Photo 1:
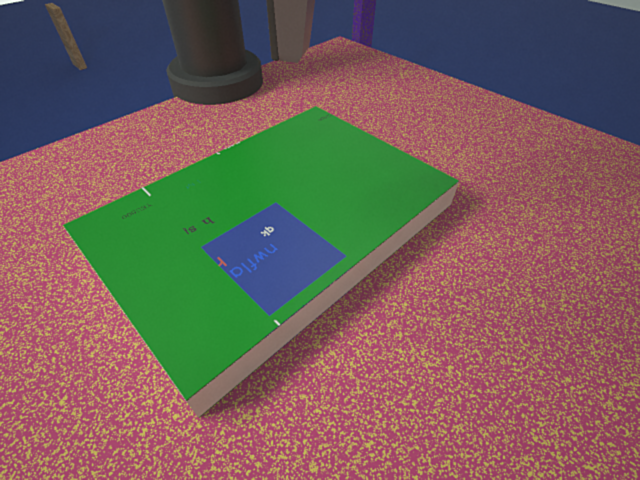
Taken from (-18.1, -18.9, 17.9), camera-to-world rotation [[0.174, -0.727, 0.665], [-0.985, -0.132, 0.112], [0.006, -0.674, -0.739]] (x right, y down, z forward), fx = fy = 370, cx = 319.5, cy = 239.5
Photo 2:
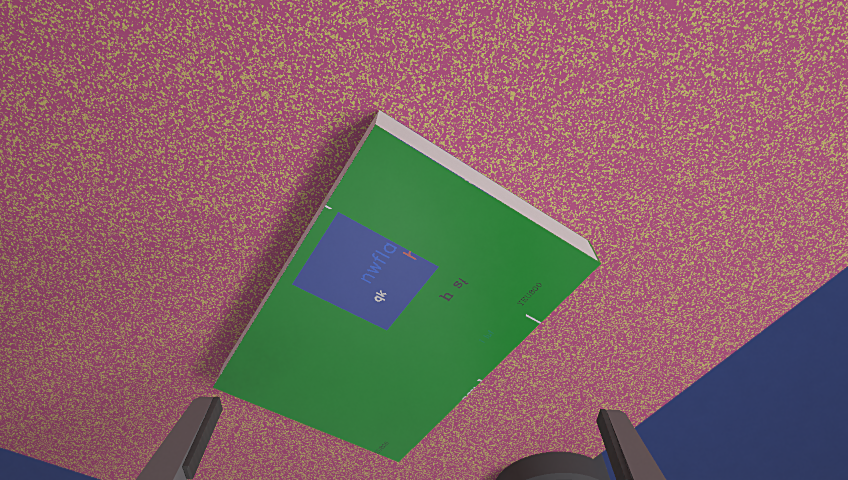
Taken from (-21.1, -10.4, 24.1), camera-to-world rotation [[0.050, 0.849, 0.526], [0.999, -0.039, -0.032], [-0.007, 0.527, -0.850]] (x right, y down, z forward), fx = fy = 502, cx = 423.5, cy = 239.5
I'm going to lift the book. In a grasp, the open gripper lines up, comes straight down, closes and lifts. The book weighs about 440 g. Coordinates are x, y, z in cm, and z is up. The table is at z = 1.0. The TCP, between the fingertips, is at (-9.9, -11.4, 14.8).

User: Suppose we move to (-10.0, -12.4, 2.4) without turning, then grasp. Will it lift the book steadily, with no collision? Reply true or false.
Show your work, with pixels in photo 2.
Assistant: Open fingertips: (290, 194) and (505, 202)
Their height above the table: 1.4 cm
Way in: a finger hits the book at (508, 206).
Answer: false
